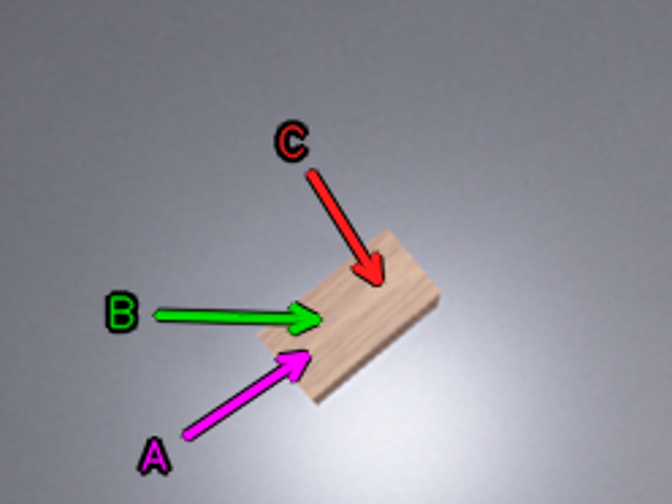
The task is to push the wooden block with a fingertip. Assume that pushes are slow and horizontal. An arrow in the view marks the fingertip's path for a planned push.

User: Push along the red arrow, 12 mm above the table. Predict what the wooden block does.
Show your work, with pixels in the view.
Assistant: The push goes from [311, 174] to [377, 280].
In the view, it goes mostly down.
The center of mass is at [351, 320].
The push's line passes right of the center of mass.
Pushing down, right of the center of mass, turns it clockwise.
Answer: It slides, and turns clockwise by about 15° (seen from above).
